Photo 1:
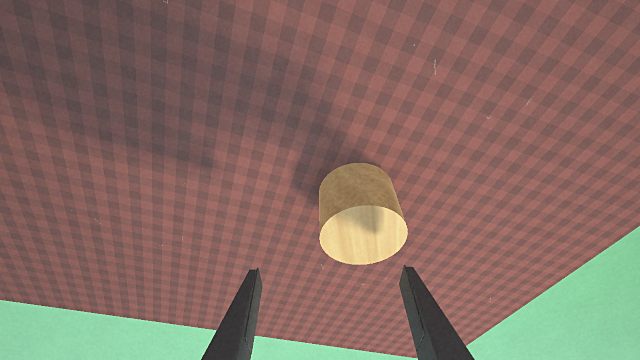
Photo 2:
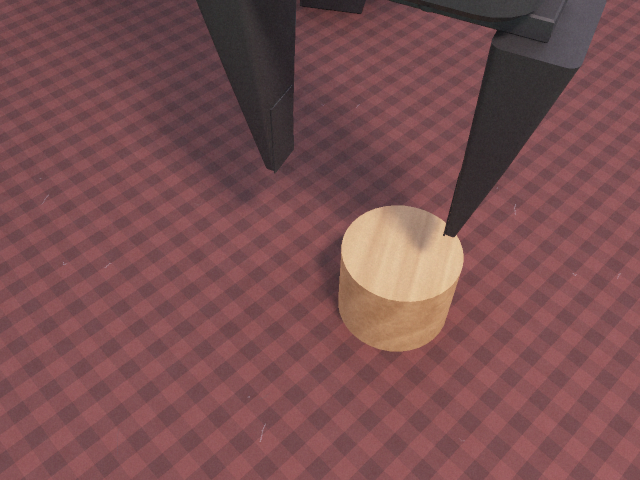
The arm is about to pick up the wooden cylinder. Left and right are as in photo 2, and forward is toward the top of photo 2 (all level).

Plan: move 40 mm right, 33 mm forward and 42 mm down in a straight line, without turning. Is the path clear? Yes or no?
Yes
